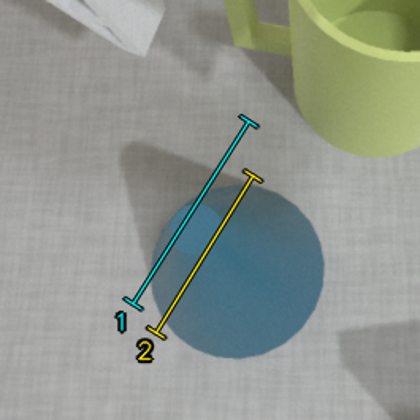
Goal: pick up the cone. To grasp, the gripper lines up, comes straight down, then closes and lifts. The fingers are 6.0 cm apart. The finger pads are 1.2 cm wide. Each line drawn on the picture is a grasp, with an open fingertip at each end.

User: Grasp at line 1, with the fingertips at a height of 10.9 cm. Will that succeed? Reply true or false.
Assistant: false
